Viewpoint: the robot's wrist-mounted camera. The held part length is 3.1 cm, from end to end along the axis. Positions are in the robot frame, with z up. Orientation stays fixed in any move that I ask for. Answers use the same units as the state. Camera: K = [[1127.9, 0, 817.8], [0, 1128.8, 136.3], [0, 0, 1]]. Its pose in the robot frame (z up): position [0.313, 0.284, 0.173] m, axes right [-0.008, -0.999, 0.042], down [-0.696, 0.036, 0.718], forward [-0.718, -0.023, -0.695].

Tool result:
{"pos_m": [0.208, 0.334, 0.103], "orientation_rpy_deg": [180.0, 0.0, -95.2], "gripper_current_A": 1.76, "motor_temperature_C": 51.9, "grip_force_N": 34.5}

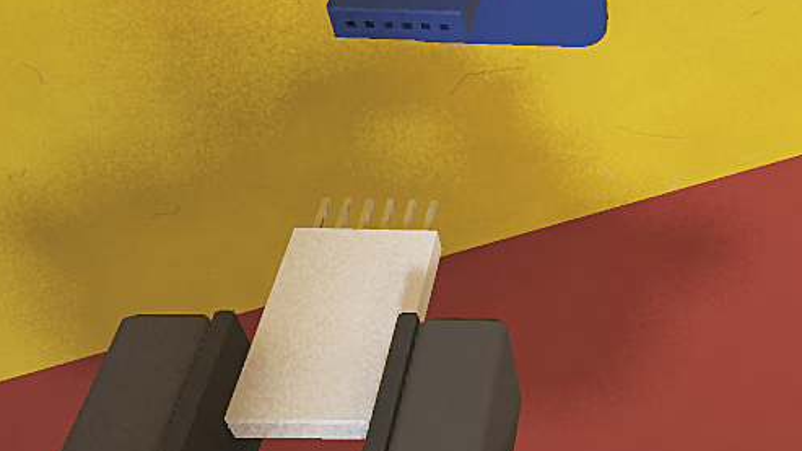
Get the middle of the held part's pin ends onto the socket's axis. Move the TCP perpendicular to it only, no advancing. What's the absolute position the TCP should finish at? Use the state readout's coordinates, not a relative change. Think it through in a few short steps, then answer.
Now at [0.208, 0.334, 0.103]
Move by [0.002, 0.004, 0.000]
x: 0.208 + 0.002 = 0.210
y: 0.334 + 0.004 = 0.338
z: 0.103 + 0.000 = 0.103
So: [0.210, 0.338, 0.103]

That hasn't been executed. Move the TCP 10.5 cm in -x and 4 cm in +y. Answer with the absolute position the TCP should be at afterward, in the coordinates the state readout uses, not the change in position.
[0.103, 0.374, 0.103]
